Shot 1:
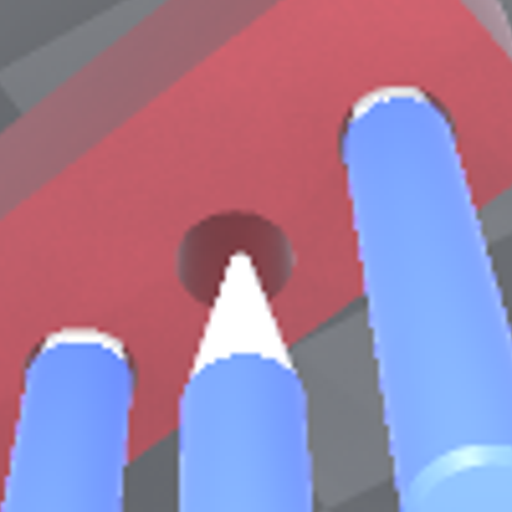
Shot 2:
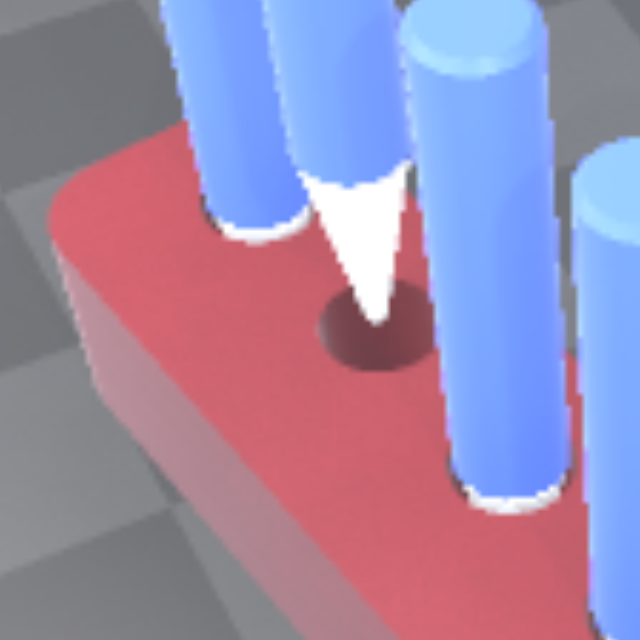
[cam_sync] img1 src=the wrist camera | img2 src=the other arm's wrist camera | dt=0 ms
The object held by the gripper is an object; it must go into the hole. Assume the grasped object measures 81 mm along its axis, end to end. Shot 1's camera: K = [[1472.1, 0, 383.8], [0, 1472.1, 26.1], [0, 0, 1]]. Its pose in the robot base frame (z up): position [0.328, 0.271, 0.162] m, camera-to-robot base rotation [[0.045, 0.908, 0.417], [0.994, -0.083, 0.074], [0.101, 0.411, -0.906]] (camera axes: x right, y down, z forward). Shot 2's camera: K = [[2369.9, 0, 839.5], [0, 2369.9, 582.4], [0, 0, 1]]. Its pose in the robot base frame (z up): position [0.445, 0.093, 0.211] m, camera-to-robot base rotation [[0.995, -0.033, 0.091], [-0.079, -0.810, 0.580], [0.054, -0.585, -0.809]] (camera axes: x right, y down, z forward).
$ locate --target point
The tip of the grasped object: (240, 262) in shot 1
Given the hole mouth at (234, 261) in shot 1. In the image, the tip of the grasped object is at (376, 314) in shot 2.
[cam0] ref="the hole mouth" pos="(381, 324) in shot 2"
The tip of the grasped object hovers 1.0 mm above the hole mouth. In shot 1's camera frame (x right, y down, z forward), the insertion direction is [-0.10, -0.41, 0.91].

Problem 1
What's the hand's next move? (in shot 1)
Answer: It's lined up and straight, so guide it straight in.
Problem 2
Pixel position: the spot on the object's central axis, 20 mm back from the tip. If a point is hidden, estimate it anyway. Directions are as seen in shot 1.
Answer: (242, 373)
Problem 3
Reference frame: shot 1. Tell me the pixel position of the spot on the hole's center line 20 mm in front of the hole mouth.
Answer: (236, 372)
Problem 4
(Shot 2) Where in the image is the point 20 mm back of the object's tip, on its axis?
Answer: (355, 177)
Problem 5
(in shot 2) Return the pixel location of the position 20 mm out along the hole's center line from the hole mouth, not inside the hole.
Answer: (361, 189)
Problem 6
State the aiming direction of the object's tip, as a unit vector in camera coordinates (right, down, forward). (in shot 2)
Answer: [-0.05, 0.58, 0.81]
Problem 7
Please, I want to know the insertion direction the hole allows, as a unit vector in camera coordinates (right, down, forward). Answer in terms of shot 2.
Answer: [-0.05, 0.58, 0.81]
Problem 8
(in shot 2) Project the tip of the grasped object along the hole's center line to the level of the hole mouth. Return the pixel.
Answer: (377, 320)
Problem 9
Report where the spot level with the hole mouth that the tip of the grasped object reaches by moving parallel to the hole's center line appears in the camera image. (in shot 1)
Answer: (240, 257)
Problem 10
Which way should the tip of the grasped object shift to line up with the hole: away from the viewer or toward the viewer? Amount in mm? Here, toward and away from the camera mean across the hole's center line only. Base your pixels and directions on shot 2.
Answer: 1 mm toward
